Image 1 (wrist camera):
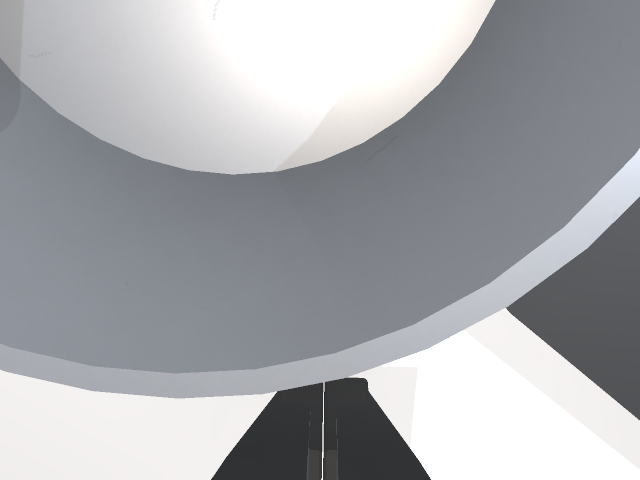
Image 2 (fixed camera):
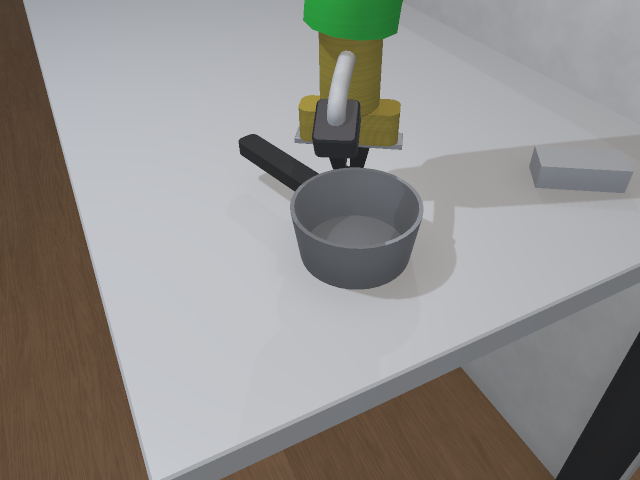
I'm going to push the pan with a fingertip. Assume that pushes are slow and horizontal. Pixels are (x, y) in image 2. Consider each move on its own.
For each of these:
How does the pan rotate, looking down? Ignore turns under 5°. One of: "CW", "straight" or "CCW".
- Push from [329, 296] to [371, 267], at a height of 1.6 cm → CCW
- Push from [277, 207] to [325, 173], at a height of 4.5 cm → CW
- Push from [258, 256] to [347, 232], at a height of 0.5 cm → CW
